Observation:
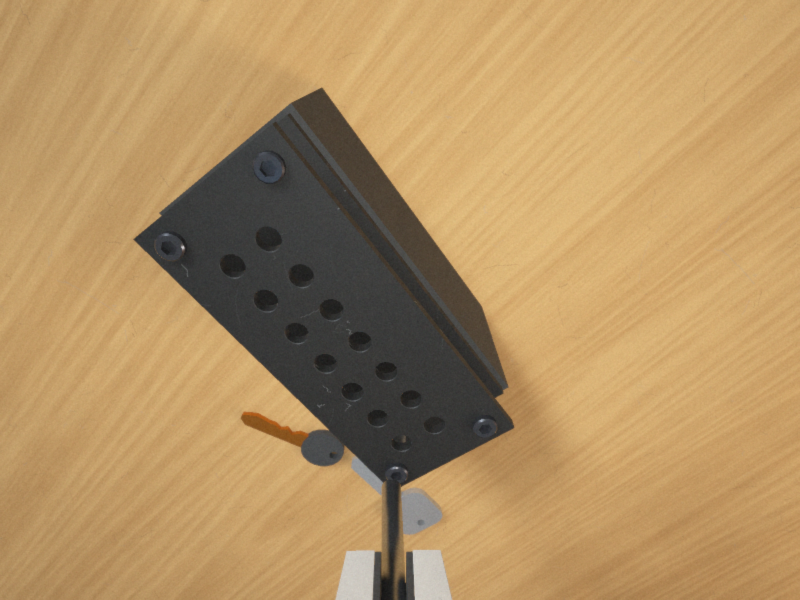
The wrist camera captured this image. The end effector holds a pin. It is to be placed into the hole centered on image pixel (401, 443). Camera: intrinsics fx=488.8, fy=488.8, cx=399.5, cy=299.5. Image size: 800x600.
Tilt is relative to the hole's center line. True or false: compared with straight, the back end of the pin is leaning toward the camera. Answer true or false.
true
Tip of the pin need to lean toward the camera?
Yes
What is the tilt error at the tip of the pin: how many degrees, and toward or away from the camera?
7° away from the camera
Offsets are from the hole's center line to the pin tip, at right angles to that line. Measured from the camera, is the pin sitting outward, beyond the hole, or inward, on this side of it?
Outward
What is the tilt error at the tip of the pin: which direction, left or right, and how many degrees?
Left, 2°
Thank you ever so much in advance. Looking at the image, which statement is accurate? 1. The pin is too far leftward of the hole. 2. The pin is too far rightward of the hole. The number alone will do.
1
